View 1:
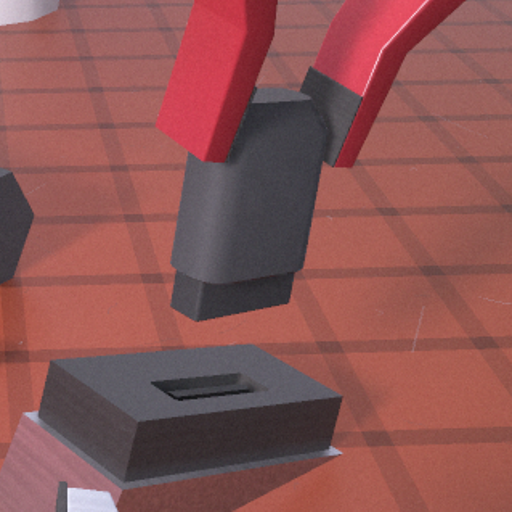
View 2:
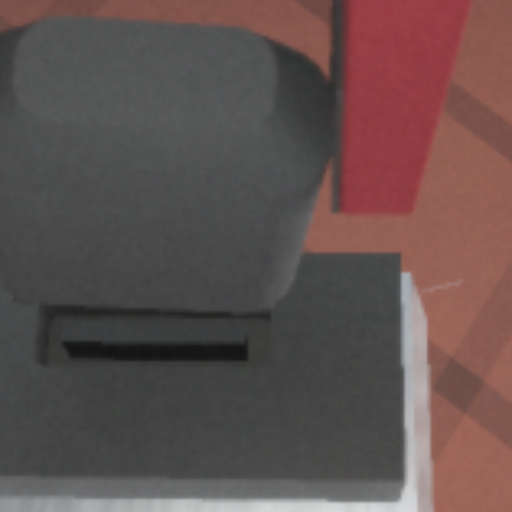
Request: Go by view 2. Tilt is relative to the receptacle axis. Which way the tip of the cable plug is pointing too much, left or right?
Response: It points too much to the left.

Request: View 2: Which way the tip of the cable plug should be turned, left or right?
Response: It should be turned to the right.

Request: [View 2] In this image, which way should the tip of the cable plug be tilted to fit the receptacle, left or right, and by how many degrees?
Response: Right, 6 degrees

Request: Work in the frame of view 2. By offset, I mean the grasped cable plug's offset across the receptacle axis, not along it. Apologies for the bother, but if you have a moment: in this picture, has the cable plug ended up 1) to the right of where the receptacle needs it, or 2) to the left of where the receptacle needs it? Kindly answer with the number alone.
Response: 1
